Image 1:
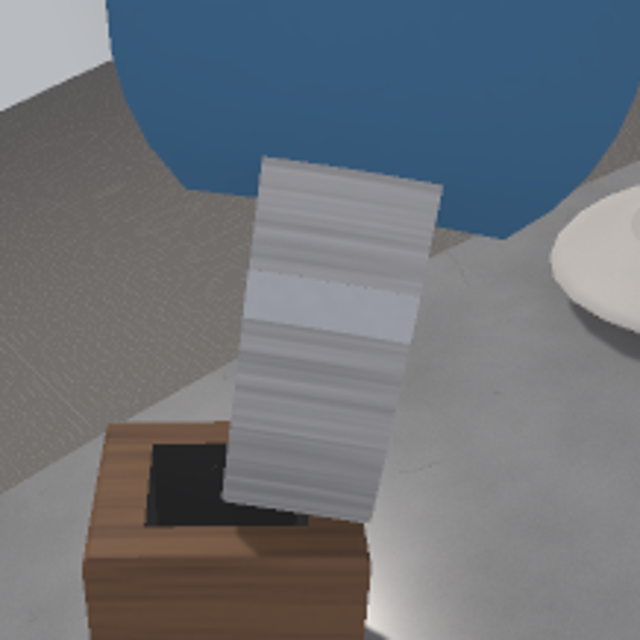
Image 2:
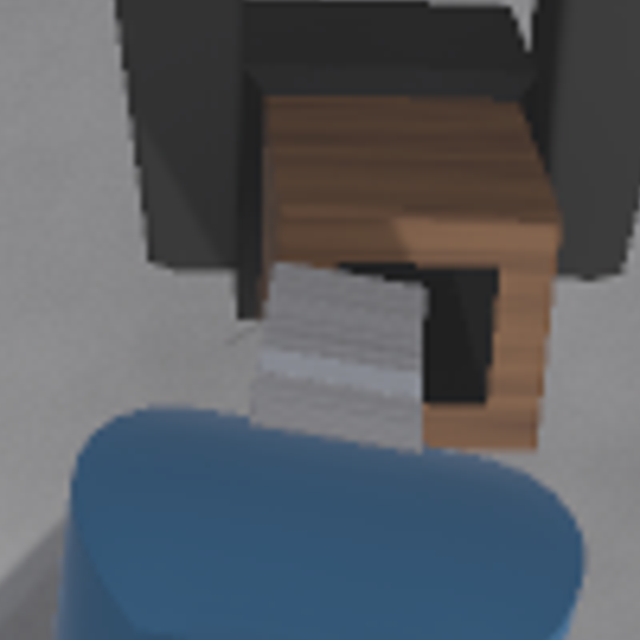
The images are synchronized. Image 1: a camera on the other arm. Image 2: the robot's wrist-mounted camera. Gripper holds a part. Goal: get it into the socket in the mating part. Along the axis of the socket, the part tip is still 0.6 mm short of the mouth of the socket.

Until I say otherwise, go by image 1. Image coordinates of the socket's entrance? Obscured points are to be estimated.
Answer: (226, 482)
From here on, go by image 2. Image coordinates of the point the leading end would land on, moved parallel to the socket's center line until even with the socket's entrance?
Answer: (336, 330)
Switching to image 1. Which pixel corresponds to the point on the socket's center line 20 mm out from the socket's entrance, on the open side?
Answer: (224, 172)
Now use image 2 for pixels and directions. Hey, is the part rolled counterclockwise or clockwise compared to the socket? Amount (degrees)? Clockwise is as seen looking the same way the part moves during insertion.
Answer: Clockwise, 7 degrees
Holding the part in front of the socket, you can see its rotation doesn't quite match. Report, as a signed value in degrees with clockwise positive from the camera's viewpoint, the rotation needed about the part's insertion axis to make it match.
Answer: -7 degrees
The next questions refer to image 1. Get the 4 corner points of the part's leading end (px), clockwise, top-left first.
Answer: (240, 432), (368, 452), (366, 523), (225, 501)
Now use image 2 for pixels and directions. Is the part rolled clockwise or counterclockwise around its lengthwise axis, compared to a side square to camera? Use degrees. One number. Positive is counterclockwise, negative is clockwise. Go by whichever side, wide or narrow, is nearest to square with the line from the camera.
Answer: -5
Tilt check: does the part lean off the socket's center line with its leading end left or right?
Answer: Right
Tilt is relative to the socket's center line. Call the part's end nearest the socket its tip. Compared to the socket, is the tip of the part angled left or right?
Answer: Right.
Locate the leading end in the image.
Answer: (337, 335)
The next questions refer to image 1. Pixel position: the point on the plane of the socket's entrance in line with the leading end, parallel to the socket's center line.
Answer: (300, 483)
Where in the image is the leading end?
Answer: (300, 475)
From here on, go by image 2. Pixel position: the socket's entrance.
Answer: (413, 335)
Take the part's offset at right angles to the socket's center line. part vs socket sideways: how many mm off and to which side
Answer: 4.5 mm, left
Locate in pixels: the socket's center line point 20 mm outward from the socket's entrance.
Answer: (447, 502)
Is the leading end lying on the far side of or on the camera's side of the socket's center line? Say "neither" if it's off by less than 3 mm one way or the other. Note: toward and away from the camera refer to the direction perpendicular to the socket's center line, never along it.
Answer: neither
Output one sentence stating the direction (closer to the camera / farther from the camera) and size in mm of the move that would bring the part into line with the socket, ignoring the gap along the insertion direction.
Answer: Move it 1.1 mm farther from the camera.
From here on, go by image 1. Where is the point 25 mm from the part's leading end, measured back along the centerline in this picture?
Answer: (365, 78)
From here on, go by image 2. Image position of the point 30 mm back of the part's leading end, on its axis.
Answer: (313, 603)
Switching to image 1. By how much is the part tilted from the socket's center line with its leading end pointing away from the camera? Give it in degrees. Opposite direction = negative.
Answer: 0
